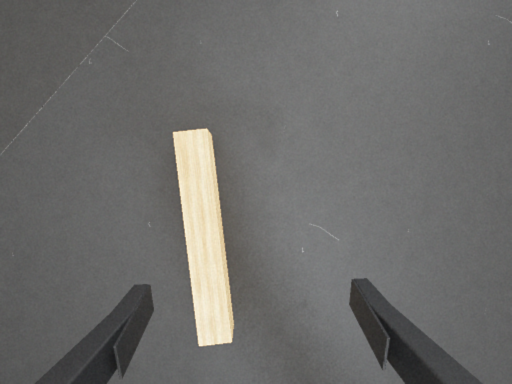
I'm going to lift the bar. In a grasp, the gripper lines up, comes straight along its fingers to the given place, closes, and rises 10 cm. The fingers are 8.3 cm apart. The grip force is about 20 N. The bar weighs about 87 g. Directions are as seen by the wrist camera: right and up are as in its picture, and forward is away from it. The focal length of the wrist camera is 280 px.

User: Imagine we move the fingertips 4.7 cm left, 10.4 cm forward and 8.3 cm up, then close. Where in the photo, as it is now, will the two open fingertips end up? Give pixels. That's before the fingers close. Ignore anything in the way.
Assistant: [140, 142] and [246, 140]

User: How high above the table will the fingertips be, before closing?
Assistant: 3.8 cm

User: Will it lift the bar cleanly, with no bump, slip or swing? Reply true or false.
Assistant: false

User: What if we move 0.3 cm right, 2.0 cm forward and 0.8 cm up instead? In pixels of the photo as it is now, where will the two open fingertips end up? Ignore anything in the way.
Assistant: [173, 265] and [343, 260]

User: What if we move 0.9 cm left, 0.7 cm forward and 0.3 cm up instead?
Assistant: [137, 285] and [323, 279]

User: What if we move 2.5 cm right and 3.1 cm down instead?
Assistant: [211, 372] and [408, 365]

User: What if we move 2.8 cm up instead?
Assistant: [152, 230] and [349, 225]

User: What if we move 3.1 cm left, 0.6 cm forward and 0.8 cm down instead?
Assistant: [88, 309] and [276, 304]

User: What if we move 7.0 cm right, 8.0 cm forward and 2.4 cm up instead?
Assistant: [294, 220] and [411, 217]

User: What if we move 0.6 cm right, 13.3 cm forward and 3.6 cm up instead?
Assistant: [214, 200] and [307, 199]
